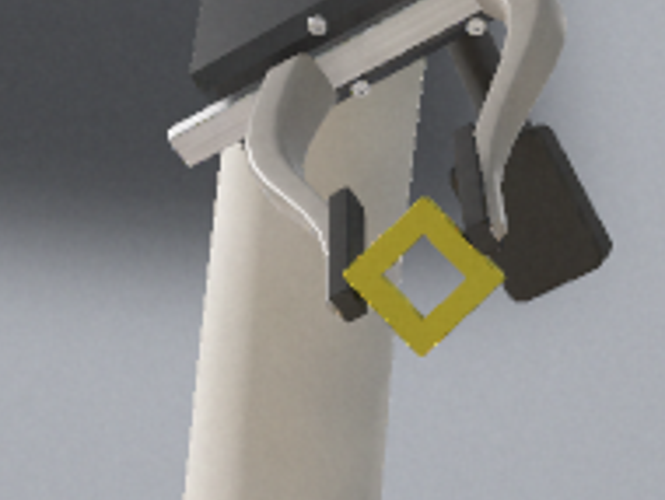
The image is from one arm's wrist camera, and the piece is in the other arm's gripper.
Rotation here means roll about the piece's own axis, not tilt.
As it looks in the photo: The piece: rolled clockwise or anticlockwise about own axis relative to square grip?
anticlockwise
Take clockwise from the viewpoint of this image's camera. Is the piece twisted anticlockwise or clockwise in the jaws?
anticlockwise
